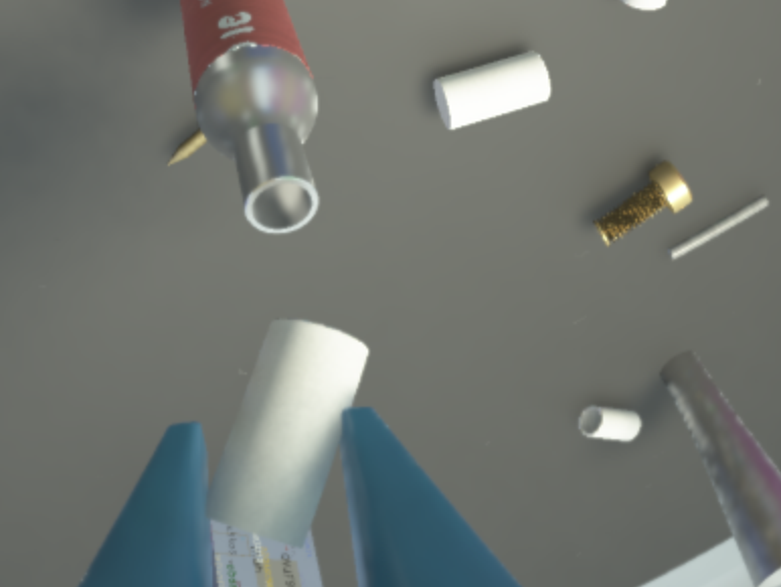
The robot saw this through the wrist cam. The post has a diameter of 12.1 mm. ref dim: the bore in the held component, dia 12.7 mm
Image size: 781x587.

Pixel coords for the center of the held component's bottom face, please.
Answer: (319, 336)
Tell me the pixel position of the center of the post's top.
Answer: (282, 206)
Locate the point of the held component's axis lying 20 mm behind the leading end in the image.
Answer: (277, 460)
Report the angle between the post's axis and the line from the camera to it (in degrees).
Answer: 42
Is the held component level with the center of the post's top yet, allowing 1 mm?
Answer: no
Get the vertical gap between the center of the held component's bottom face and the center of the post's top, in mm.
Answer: 19.8
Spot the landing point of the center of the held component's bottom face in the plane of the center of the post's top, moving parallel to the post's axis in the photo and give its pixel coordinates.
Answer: (297, 248)
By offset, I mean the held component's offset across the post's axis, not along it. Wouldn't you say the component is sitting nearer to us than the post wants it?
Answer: No
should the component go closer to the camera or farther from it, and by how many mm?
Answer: closer to the camera, 10.2 mm
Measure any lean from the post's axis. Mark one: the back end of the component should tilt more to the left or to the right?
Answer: right
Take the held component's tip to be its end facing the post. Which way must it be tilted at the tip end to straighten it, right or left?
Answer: left
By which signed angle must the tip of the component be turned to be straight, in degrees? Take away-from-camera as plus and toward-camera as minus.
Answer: +22°
